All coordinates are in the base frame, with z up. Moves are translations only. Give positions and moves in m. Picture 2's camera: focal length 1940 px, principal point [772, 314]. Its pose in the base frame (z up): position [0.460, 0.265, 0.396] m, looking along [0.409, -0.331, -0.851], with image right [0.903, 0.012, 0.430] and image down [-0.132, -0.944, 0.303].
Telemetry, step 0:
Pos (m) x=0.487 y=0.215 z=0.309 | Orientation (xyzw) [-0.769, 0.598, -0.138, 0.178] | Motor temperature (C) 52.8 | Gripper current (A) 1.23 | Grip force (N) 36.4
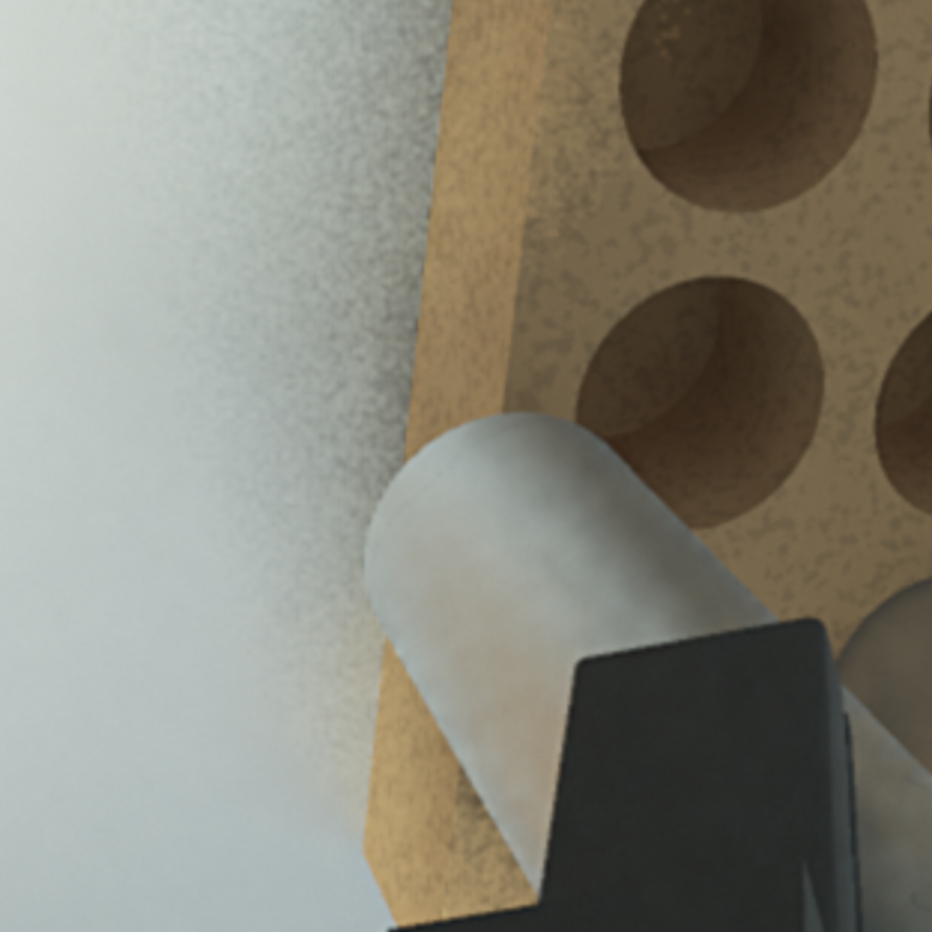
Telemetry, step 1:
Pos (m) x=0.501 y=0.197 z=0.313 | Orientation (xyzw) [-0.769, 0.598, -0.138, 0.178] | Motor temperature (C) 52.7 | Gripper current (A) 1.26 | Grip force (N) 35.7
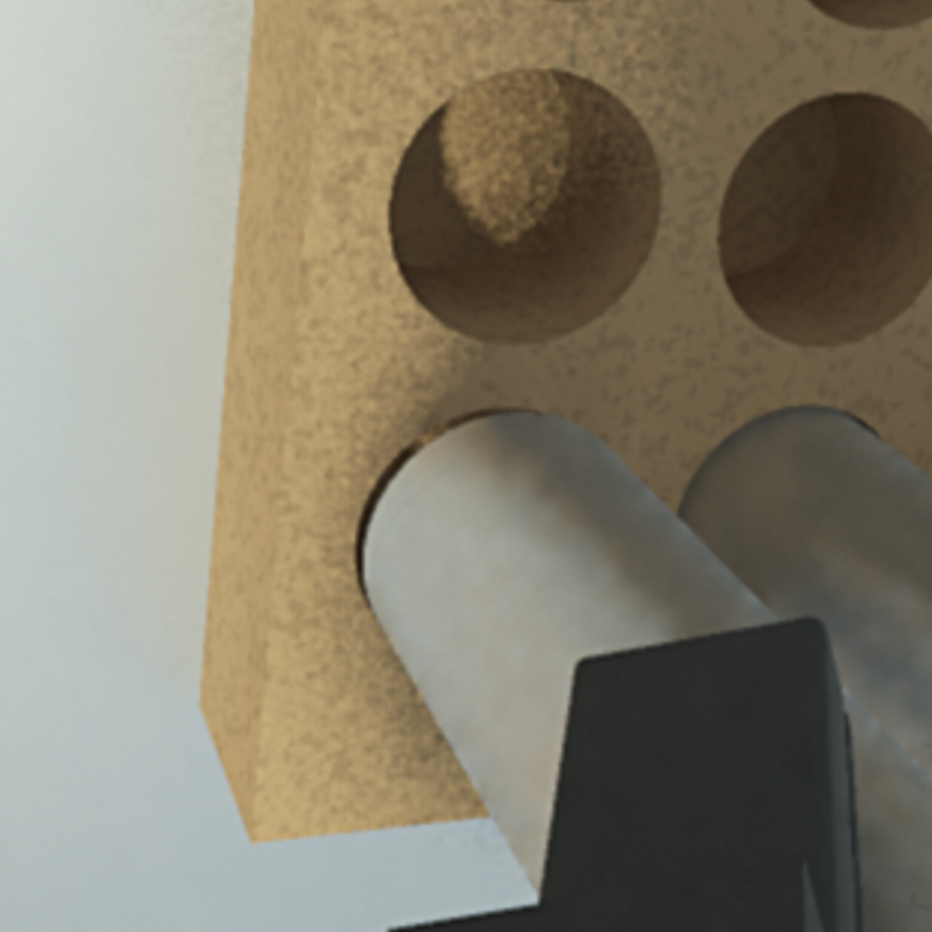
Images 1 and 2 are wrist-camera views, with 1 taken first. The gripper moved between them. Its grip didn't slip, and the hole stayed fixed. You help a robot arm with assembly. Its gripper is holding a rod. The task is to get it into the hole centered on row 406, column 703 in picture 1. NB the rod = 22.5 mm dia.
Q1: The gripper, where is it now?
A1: x=0.501 y=0.197 z=0.313
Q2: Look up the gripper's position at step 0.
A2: x=0.487 y=0.215 z=0.309
